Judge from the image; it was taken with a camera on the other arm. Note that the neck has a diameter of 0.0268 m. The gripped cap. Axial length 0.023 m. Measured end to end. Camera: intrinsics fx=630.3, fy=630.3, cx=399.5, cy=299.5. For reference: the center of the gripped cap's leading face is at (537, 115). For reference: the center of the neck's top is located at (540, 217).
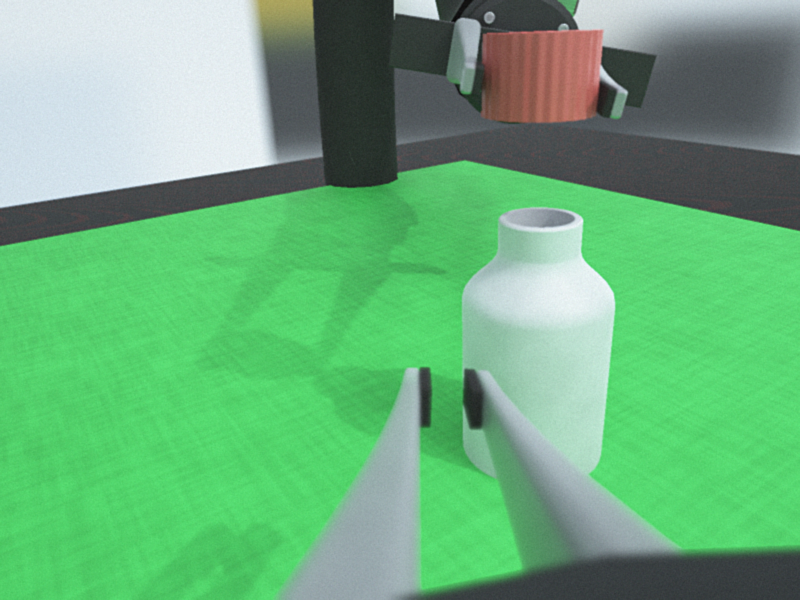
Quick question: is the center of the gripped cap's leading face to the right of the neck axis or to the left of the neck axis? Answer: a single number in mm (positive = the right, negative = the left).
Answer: -2.0
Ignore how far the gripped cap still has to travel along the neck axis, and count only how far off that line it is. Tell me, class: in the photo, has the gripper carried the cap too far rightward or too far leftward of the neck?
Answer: It has carried it too far leftward.
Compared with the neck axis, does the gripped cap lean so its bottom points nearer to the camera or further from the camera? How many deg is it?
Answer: Nearer, 0.4°
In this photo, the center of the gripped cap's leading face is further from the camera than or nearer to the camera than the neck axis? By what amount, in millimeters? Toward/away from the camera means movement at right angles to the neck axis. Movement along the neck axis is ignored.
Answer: Further, 0.8 mm
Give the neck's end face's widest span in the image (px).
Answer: 81 px
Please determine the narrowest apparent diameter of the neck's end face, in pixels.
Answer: 22 px
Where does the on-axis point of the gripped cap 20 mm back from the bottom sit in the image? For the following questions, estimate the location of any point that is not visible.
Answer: (541, 44)
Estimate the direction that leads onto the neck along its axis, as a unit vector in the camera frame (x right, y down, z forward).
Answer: [0.05, 0.92, 0.39]
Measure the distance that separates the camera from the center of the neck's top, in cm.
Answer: 21.1 cm
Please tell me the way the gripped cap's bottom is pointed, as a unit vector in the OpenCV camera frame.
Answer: [0.04, 0.92, 0.39]
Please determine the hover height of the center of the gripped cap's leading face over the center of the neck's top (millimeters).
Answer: 32.2 mm
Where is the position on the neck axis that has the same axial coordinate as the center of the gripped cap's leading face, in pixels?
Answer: (544, 115)
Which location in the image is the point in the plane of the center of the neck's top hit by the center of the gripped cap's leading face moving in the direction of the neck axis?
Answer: (534, 217)
